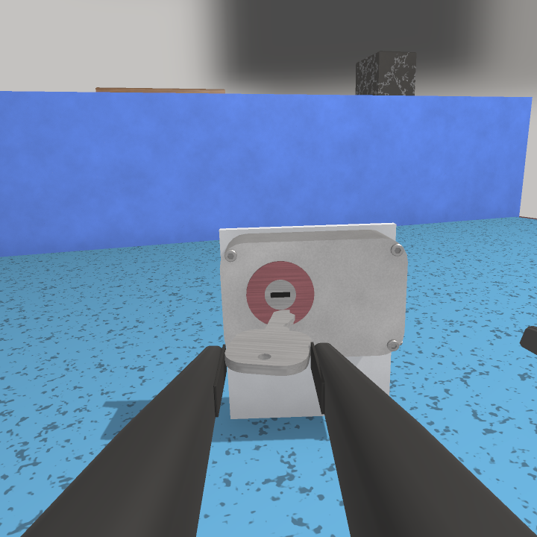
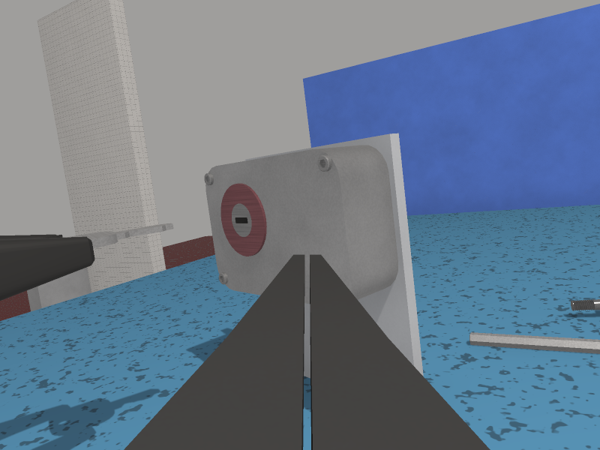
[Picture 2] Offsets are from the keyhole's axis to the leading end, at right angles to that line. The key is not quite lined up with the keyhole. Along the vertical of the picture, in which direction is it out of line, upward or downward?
Upward

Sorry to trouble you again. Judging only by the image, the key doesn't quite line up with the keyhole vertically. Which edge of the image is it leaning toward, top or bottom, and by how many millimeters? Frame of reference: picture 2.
Top, 3.0 mm

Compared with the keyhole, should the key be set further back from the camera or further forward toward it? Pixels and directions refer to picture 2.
Further back

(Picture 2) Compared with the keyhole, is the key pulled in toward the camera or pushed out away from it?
Pulled in

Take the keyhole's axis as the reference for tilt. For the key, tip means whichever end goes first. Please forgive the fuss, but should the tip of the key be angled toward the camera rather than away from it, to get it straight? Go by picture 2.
No
